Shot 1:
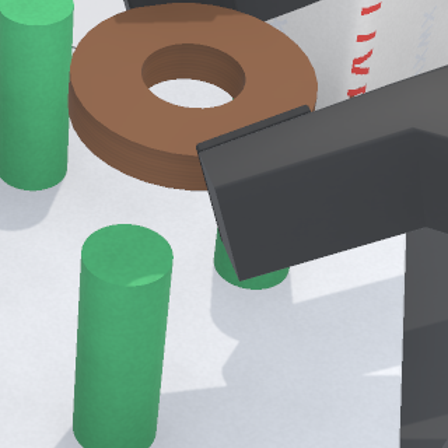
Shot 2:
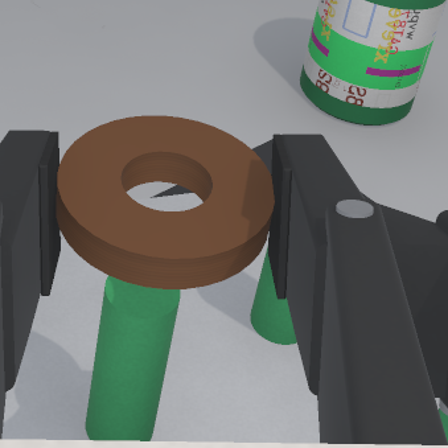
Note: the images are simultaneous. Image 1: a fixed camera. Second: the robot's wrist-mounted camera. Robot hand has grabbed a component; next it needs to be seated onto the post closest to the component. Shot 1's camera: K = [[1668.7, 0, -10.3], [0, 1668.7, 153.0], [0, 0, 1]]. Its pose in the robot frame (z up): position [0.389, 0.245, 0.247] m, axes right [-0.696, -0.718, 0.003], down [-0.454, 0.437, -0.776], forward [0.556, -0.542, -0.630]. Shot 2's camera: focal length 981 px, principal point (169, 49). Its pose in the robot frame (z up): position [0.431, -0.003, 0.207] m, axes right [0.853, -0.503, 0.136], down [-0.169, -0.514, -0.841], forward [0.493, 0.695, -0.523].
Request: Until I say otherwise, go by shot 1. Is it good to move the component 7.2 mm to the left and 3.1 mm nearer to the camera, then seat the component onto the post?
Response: Yes. It's already straight, so go ahead.
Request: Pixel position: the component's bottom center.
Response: (188, 110)
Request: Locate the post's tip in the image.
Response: (127, 254)
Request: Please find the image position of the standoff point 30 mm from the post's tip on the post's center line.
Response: (138, 95)
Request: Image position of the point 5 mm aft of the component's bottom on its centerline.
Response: (192, 83)
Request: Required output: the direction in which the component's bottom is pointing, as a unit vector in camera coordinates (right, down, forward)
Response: [-0.02, 0.75, 0.66]
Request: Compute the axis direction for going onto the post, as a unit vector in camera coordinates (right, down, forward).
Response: [0.00, 0.78, 0.63]
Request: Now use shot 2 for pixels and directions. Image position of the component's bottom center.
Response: (162, 211)
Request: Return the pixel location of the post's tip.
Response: (142, 289)
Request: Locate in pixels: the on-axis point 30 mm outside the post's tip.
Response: (164, 160)
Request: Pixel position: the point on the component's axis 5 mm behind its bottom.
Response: (166, 187)
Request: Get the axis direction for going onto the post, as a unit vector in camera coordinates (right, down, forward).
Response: [-0.14, 0.84, 0.52]
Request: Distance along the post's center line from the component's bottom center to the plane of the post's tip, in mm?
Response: 25.7 mm
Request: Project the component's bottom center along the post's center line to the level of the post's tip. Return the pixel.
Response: (143, 322)
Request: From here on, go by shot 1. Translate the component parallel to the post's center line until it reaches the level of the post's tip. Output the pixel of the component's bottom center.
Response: (175, 245)
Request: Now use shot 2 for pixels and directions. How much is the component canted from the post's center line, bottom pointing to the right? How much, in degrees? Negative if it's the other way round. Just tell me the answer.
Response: 2
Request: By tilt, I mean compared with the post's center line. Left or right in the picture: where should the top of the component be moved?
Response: Right
